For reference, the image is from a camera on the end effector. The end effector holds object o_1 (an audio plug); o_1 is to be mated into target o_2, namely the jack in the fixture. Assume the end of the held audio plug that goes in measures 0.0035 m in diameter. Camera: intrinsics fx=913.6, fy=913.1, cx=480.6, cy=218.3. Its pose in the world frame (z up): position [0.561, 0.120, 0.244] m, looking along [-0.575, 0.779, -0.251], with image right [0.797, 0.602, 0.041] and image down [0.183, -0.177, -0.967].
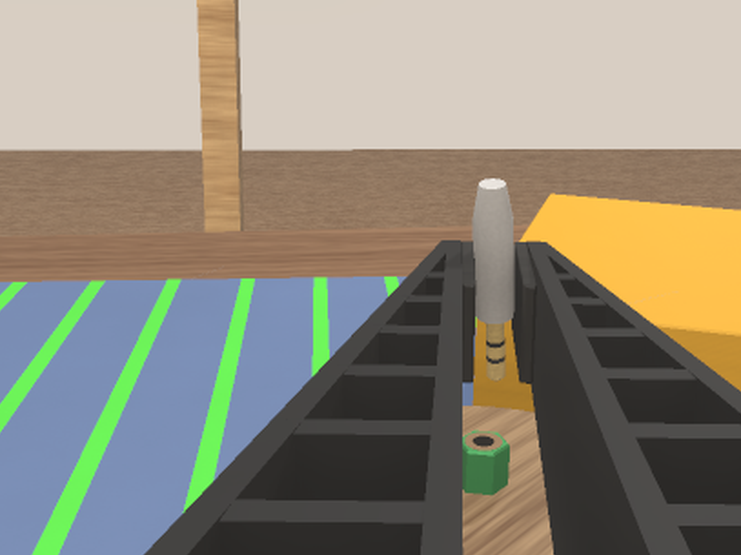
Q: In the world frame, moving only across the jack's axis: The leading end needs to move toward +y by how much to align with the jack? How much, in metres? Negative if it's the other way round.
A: -0.0011
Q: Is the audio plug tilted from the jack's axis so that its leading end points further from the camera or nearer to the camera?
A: Further
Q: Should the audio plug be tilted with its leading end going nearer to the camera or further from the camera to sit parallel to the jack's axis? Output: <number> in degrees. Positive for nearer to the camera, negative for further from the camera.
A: 10
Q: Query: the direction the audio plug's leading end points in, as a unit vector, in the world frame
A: [-0.06, 0.18, -0.98]
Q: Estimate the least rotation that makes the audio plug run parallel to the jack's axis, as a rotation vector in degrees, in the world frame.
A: [-10, -3, 0]
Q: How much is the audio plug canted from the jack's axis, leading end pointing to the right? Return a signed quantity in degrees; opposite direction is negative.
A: 3
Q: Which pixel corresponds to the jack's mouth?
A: (483, 441)
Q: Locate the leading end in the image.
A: (496, 377)
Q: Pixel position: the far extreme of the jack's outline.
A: (483, 436)
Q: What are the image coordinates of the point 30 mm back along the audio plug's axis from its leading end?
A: (493, 235)
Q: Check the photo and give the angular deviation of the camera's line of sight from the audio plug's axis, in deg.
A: 55°
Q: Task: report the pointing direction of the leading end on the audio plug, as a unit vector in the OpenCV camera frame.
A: [0.02, 0.91, 0.42]
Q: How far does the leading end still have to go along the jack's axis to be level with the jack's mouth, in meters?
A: 0.0136 m
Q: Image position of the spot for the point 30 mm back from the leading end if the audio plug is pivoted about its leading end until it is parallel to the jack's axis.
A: (503, 225)
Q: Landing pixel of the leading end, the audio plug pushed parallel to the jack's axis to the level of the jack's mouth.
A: (493, 441)
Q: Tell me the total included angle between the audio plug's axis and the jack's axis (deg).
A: 11°
